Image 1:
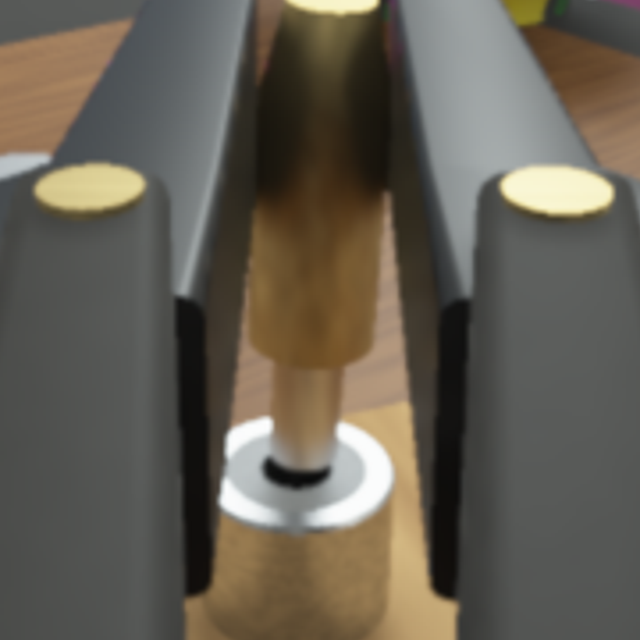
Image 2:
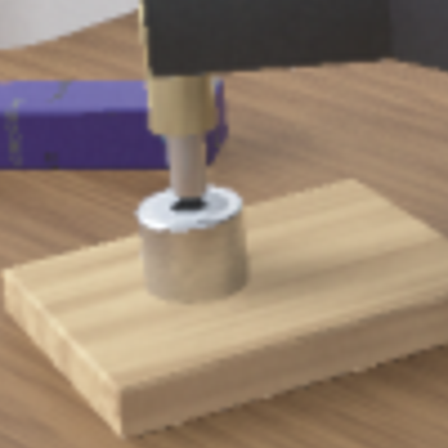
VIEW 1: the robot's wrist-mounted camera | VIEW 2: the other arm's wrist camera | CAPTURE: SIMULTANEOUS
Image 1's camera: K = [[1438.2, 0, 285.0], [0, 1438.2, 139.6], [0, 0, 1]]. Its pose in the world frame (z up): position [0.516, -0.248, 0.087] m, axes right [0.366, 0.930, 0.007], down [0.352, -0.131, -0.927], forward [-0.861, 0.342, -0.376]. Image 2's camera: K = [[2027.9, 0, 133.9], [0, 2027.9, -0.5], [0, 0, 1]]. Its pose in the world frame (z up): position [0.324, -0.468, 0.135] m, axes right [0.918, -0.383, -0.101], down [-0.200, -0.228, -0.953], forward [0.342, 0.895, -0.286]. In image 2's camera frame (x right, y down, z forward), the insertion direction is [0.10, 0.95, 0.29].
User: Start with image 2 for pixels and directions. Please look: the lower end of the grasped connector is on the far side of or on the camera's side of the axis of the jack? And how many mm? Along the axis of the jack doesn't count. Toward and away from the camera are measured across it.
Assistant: 0.5 mm to the far side
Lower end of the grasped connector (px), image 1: (302, 458)
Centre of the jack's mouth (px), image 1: (296, 468)
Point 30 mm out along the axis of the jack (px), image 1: (300, 116)
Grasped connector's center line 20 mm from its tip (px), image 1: (317, 229)
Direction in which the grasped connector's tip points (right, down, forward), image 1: [-0.05, 0.92, 0.38]
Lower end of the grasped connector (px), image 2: (191, 196)
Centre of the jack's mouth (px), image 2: (189, 205)
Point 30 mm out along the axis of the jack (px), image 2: (170, 11)
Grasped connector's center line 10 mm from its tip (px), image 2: (184, 131)
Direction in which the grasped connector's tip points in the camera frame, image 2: [0.10, 0.96, 0.25]
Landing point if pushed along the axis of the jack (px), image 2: (192, 204)
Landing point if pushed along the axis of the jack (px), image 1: (302, 471)
